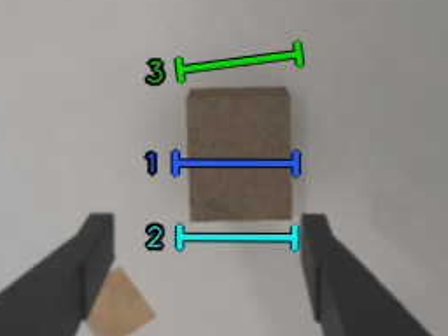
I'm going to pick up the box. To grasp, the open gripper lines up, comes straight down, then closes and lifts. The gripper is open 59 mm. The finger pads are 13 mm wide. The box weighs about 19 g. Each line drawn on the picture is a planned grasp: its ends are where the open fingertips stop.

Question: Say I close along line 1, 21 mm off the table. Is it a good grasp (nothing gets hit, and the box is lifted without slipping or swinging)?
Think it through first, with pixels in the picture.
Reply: Open fingertips: [175, 163] and [296, 163]
Way in: clear.
The fingers overlap it by 4 mm from their tips.
Width at the pads: 49 mm
Once gripped, the pads press on it head-on.
Weight: about 19 g
Center of mass: [239, 151], 3 mm horizontally from the middle of where it's gripped
The pads can hold that.
Answer: Yes.
